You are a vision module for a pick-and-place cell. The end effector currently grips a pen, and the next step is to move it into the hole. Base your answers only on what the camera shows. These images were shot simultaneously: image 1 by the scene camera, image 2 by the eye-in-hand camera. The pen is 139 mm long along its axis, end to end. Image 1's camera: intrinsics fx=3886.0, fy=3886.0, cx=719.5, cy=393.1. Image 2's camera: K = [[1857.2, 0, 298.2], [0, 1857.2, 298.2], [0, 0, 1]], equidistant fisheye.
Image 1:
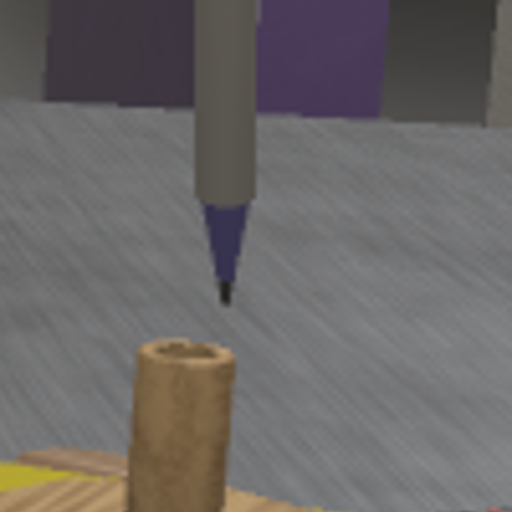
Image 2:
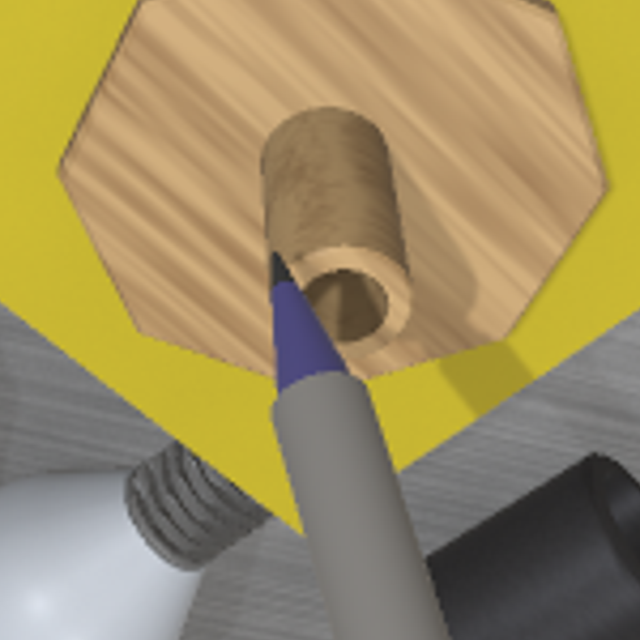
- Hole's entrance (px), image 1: (186, 351)
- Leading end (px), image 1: (225, 306)
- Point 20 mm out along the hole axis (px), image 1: (198, 207)
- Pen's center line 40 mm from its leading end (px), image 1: (225, 39)
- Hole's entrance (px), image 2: (342, 307)
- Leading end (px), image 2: (274, 255)
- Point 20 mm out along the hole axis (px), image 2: (359, 449)
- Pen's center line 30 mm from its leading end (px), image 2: (358, 529)
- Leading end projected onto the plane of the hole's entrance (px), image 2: (272, 225)
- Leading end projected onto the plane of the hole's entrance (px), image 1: (223, 338)
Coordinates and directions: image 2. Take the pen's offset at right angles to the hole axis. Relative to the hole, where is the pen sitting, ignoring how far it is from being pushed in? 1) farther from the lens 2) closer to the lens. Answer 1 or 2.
2
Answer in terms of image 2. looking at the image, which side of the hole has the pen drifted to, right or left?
left
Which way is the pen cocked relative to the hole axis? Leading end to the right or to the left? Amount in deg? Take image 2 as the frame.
Left, 9 deg
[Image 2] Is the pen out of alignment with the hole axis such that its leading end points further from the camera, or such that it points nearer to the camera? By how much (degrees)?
Nearer, 12 deg
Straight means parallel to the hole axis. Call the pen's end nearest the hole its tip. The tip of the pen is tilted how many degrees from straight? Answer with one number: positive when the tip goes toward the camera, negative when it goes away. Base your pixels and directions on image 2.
+12°
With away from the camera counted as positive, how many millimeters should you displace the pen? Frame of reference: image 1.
-10.6 mm
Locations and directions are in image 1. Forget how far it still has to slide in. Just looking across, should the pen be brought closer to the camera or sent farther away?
closer
